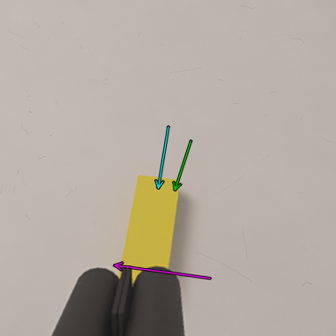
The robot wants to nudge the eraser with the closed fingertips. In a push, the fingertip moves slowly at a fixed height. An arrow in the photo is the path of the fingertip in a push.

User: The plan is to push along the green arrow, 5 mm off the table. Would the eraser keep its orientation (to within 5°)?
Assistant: Yes
